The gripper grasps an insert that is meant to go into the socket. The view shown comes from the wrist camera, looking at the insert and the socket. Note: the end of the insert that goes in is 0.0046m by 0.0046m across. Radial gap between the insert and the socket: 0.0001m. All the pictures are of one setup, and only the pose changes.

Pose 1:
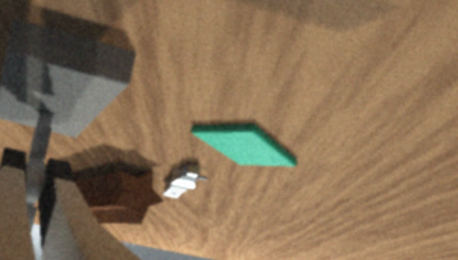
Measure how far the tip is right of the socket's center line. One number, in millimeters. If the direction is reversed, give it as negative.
0.0
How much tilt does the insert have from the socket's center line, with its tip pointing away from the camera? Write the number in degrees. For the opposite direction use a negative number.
0.0
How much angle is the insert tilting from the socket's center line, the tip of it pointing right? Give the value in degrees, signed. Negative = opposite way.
0.0
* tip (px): (46, 113)
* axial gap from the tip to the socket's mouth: 0.2 mm

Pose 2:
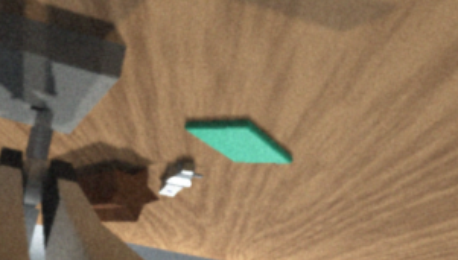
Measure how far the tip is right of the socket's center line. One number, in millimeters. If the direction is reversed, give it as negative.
+2.8
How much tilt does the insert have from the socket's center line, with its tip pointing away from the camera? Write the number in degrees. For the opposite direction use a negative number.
-5.1
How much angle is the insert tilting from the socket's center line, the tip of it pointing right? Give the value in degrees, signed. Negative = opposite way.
-0.6
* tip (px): (45, 112)
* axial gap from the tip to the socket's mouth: 0.4 mm

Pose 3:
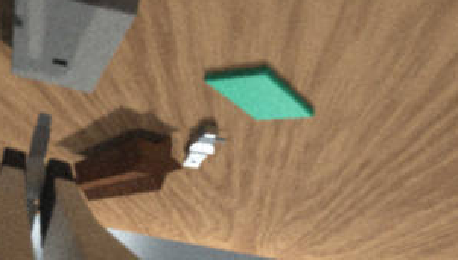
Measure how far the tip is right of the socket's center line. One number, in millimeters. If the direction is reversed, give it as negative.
-1.2
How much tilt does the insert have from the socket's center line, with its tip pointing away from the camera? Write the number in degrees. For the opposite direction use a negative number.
+7.9
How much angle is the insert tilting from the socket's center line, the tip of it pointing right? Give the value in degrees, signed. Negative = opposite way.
-0.8
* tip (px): (44, 115)
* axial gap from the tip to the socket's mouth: 20.3 mm

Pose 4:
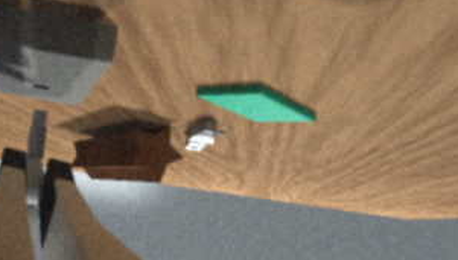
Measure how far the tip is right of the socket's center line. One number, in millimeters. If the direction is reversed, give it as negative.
+1.1
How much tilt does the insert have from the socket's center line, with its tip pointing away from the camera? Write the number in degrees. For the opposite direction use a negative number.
-0.4
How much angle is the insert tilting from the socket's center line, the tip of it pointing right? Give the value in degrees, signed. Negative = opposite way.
-1.5
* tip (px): (40, 110)
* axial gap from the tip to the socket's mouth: 7.6 mm

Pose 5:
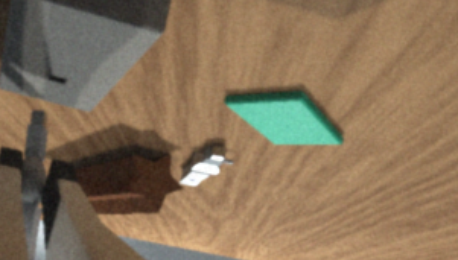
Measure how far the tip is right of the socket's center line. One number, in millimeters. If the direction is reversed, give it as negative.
-3.5
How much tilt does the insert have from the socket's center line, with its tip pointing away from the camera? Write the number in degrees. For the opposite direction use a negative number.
-0.4
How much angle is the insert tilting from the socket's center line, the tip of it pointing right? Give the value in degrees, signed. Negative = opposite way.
-5.7
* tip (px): (39, 112)
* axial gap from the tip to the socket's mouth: 4.0 mm

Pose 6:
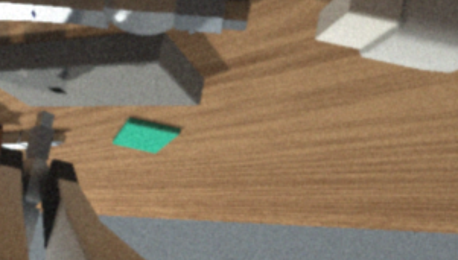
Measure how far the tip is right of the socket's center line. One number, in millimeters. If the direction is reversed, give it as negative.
-2.1
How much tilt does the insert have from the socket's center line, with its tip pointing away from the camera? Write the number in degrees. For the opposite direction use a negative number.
0.0
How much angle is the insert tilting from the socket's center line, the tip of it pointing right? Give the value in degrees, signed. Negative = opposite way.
0.0
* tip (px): (46, 113)
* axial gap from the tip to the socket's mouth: 9.7 mm

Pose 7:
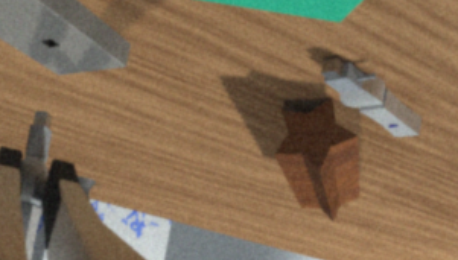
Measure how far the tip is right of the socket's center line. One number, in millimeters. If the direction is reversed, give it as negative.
+2.7
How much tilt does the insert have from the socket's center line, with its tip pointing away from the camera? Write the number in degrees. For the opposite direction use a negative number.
+1.3
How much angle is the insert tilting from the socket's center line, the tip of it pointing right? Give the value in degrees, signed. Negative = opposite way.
-1.7
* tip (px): (43, 113)
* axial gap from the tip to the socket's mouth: 26.0 mm

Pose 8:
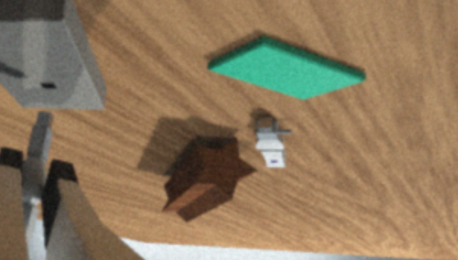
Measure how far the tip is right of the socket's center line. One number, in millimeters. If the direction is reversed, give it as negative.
+0.5
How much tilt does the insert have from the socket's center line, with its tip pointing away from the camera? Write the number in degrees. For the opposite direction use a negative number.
-1.4
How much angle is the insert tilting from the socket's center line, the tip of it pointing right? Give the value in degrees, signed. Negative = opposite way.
+5.9
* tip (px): (46, 113)
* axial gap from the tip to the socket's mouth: 9.5 mm
